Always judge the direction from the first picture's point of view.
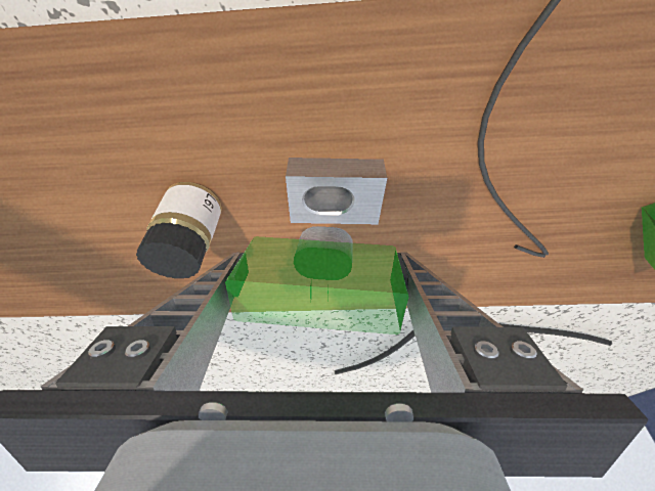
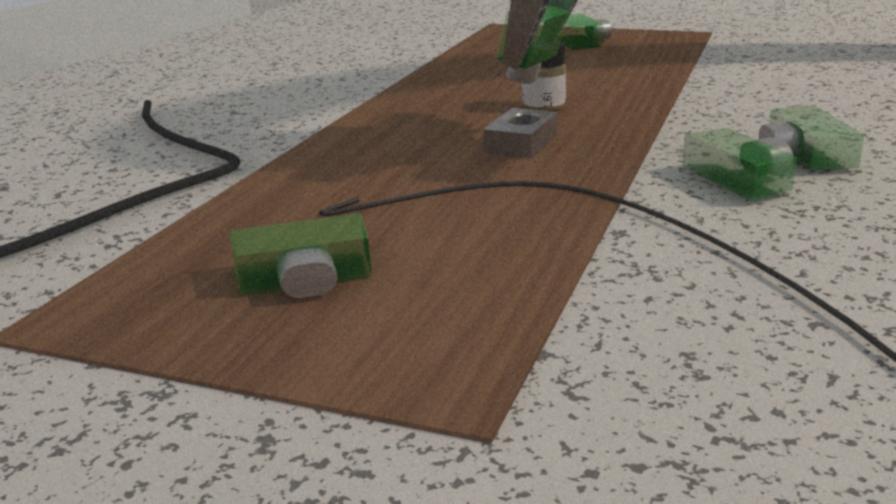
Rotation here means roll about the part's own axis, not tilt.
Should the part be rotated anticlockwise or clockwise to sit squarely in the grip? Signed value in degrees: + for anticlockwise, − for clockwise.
2
